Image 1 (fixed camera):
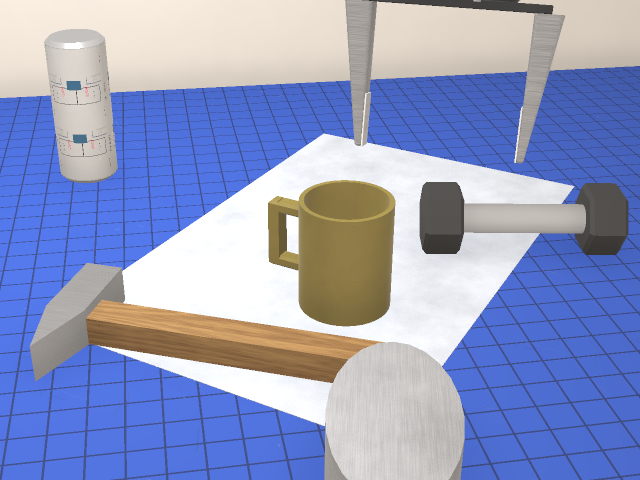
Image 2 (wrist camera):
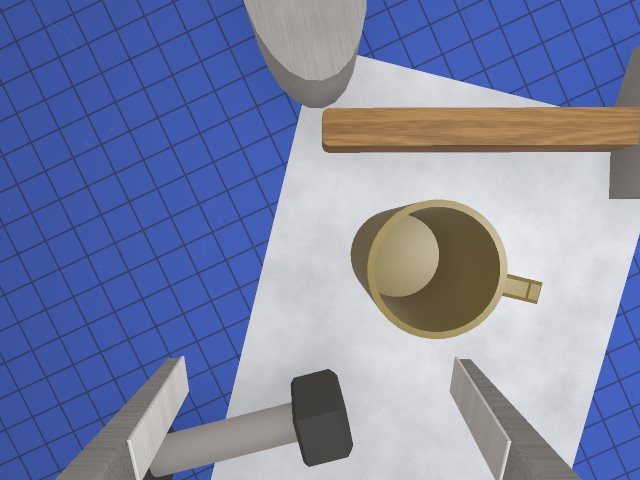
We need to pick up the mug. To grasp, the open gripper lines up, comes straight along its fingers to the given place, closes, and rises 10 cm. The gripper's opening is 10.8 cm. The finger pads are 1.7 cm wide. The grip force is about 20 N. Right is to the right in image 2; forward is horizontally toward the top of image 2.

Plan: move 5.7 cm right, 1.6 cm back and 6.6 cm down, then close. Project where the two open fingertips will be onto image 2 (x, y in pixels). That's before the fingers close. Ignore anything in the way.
[324, 349] and [498, 349]

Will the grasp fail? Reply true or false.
true
